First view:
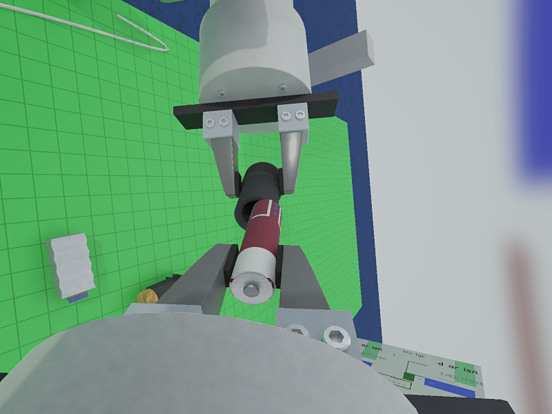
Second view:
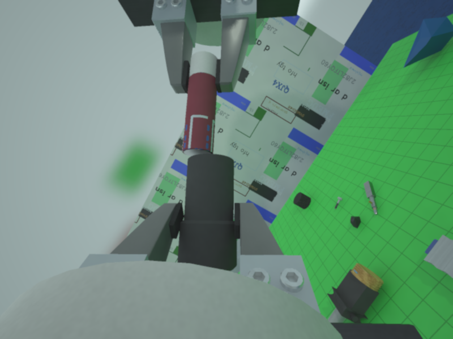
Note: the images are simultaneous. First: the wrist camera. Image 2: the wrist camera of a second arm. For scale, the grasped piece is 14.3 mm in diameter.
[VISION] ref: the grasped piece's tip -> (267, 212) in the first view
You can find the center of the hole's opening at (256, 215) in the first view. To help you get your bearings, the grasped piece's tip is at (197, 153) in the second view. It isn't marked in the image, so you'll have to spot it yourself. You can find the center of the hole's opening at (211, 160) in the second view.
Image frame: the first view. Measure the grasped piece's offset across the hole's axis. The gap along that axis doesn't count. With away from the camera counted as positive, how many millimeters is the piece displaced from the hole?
-4.3 mm

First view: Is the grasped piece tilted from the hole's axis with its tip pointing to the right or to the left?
Right

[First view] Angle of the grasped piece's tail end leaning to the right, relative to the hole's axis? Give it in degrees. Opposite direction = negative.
-1.9

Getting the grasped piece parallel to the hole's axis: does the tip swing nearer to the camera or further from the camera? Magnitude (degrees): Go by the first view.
Nearer, 0.7°

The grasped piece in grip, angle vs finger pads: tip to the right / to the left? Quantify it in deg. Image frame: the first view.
0.0°

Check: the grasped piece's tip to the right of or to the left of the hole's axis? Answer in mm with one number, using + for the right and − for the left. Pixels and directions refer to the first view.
+5.0
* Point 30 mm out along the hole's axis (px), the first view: (248, 253)
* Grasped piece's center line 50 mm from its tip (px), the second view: (204, 60)
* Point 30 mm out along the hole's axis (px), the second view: (213, 103)
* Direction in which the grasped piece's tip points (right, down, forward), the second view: [-0.04, 0.97, -0.23]
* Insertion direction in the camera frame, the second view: [-0.02, 0.97, -0.25]
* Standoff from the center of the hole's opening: 2.4 mm
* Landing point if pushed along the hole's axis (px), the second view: (197, 158)
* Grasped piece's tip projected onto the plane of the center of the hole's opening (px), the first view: (267, 209)

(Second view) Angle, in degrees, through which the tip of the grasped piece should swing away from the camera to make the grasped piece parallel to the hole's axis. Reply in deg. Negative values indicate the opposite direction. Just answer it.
-1.5
